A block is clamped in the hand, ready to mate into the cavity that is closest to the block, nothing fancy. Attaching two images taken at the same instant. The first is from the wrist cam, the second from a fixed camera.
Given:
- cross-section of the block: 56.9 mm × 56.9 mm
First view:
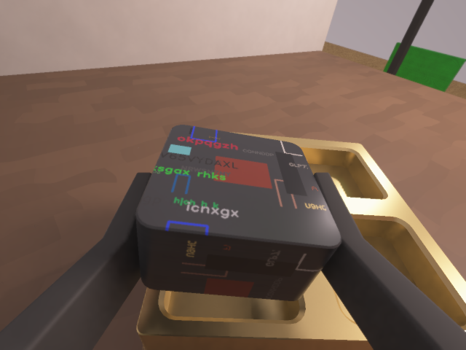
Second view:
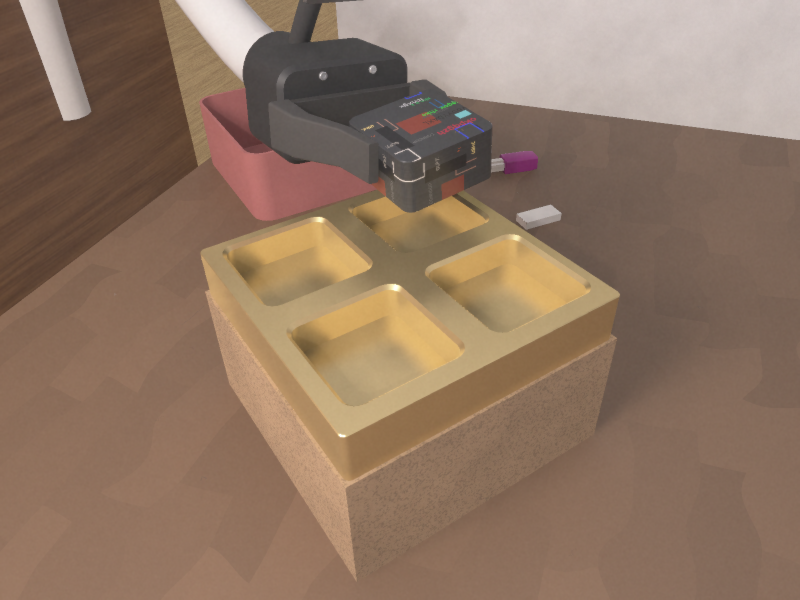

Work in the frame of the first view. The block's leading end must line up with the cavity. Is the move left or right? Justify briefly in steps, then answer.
Lower end at (226, 228), cavity at (233, 252)
Gap along the axis ≈ 22.3 mm
Pushed straight in, it lands at (222, 257)
Its miss has a component of 9.9 px left
Scale that way ≈ 2.05 px/mm
Offset = 9.9 / 2.05 = 4.8 mm
Answer: Right
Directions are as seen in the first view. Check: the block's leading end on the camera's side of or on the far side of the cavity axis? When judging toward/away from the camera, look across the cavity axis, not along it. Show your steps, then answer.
The first view: lower end at (226, 228), cavity at (233, 252)
The second view: lower end at (422, 172), cavity at (417, 212)
Let g be the gap along the axis, d the offset away from the first view's camera, and s the offset to the right in the first view
s ≈ -4.8 mm
In the first view it looks 8.8 mm out along the axis: 0.54 g + 0.84 d + 0.03 s = 8.8
In the second view it looks 21.9 mm out along the axis: 0.86 g - 0.46 d - 0.24 s = 21.9
Solving: g = 22.2 mm, d = -3.6 mm
Answer: Camera's side
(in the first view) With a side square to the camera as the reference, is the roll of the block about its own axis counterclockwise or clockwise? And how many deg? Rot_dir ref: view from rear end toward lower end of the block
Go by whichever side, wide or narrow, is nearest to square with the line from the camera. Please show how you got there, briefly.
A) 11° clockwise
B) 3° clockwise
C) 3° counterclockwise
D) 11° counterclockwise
Across its lower end, its midline runs from (157, 220) to (290, 236)
Square to the camera, that would run from (161, 211) to (291, 246)
So it's rolled about 11° counterclockwise
Answer: D
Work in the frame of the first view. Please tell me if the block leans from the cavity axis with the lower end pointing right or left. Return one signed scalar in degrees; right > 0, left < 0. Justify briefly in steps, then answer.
Lower end at (226, 228)
30 mm back along its center line: (240, 172)
If it were straight, that would be at (233, 174)
The difference has a component of 6.8 px right
At about 2.89 px/mm, that's 6.8 / 2.89 = 2.4 mm
Its rear end leans asin(2.4 / 30) = 5° that way, so its lower end points left
Answer: -5
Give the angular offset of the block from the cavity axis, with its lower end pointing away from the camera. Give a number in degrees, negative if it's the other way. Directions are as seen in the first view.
-3
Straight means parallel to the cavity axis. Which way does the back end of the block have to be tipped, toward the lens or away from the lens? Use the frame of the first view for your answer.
Toward the lens
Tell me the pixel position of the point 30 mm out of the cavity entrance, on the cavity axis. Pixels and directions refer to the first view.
(240, 211)
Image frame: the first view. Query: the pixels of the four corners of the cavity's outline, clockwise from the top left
(183, 204), (281, 211), (304, 319), (160, 313)
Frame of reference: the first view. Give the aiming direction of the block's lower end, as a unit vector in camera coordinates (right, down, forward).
[-0.19, 0.78, 0.59]
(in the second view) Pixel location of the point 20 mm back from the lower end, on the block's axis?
(420, 140)
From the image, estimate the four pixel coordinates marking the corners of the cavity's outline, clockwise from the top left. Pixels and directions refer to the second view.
(347, 206), (429, 178), (490, 218), (403, 253)
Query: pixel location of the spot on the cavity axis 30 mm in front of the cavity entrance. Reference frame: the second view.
(417, 164)
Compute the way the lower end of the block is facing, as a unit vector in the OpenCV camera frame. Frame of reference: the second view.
[0.07, 0.72, 0.69]
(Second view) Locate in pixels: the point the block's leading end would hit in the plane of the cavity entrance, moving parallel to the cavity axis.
(422, 207)
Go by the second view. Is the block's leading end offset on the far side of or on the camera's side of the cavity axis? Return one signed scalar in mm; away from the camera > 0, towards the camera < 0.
5.5
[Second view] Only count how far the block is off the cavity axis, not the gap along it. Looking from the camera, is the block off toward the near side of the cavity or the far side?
Far side
